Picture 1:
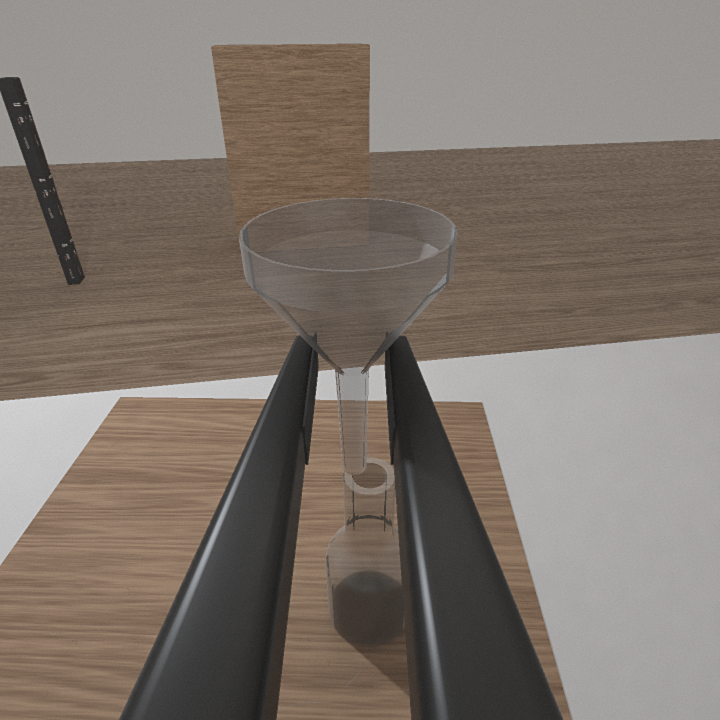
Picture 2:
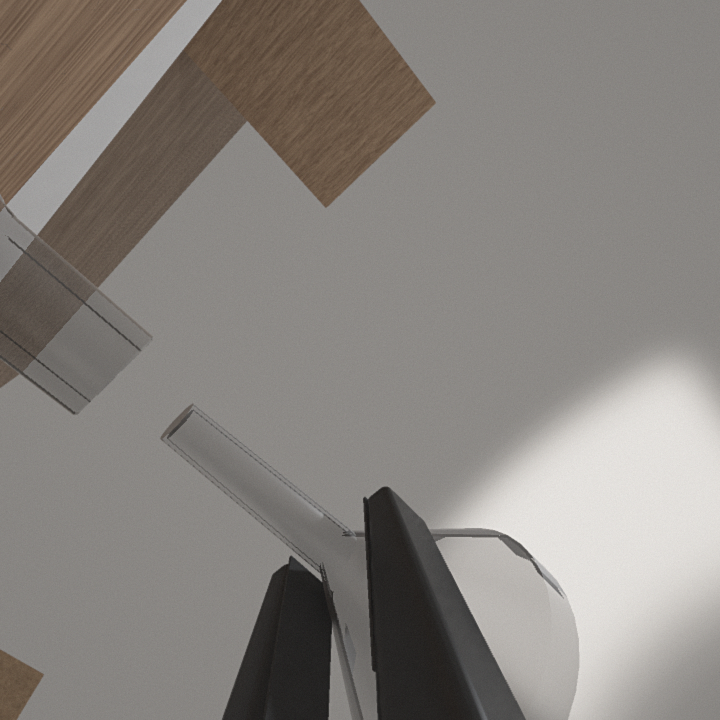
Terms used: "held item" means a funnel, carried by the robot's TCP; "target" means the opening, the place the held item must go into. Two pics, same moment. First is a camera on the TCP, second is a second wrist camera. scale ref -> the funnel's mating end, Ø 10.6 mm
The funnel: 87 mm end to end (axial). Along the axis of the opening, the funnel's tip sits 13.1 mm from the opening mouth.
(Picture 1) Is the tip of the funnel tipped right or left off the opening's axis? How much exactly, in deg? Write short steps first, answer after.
Tip at (354, 466)
50 mm back along its center line: (351, 347)
If it were straight, that would be at (352, 346)
The difference has a component of 0.9 px left
At about 3.3 px/mm, that's 0.9 / 3.3 = 0.3 mm
Its rear end leans asin(0.3 / 50) = 0° that way
So: 0°
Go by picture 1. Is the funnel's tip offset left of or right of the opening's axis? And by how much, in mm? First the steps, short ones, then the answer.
Tip at (354, 466), opening at (369, 475)
Gap along the axis ≈ 13.1 mm
Pushed straight in, it lands at (354, 491)
Its miss has a component of 14.8 px left
Scale that way ≈ 2.64 px/mm
Offset = 14.8 / 2.64 = 5.6 mm
So: Left, 5.6 mm
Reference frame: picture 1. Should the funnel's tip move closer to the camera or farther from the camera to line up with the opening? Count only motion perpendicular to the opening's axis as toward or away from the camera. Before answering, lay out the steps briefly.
Picture 1: tip at (354, 466), opening at (369, 475)
Picture 2: tip at (176, 421), opening at (116, 376)
Let g be the gap along the axis, d the offset away from picture 1's camera, and s the offset to the right in picture 1
s ≈ -5.6 mm
In picture 1 it looks 3.0 mm out along the axis: 0.7 g + 0.72 d + 0.01 s = 3.0
In picture 2 it looks 13.1 mm out along the axis: 1.0 g = 13.1
Solving: g = 13.1 mm, d = -8.5 mm
So: Farther
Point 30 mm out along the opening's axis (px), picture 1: (369, 414)
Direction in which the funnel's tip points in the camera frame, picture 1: [0.01, 0.83, 0.55]
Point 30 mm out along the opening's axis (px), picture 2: (232, 470)
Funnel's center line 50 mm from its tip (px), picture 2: (360, 571)
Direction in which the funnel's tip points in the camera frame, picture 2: [-0.68, -0.68, -0.29]
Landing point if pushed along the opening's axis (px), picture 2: (118, 373)
